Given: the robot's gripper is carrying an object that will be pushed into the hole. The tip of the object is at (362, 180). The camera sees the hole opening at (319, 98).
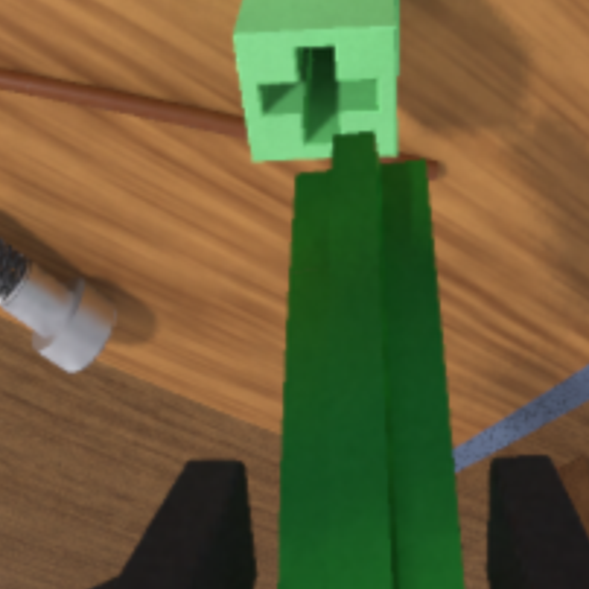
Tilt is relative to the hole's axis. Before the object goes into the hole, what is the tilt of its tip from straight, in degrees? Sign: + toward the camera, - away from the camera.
+5.9°
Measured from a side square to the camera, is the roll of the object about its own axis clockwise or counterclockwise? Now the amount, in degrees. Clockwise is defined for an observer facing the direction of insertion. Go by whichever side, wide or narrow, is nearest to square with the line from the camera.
Counterclockwise, 7.4°
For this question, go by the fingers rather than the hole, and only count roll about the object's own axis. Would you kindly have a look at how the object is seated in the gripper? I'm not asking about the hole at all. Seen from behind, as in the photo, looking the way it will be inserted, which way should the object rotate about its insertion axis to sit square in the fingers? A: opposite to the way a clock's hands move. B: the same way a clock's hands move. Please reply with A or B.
B
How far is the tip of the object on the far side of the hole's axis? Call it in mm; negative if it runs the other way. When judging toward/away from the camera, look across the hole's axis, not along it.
2
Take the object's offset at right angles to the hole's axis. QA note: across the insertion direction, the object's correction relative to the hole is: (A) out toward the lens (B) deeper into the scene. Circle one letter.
A
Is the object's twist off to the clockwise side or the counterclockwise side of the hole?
counterclockwise
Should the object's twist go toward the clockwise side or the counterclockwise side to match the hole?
clockwise
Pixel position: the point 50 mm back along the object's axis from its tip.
(369, 483)
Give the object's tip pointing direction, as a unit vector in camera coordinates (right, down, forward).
[-0.05, -0.79, 0.62]
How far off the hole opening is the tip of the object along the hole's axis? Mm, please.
20 mm
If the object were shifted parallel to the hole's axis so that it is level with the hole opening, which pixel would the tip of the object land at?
(361, 109)
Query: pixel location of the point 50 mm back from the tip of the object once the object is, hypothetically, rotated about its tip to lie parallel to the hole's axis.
(370, 465)
